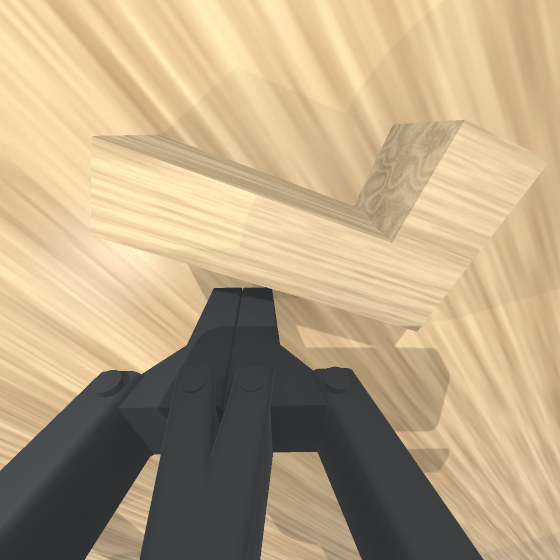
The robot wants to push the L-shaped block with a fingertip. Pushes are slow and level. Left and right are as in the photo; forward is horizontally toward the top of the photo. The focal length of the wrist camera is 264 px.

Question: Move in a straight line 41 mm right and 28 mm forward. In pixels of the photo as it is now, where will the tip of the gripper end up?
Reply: (402, 218)

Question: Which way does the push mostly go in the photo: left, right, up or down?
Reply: right

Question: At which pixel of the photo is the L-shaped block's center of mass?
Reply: (315, 220)

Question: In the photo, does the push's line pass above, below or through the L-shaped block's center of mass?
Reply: Below it

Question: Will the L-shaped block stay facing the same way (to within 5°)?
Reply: No.

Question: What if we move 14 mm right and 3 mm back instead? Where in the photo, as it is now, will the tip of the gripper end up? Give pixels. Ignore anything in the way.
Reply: (291, 319)
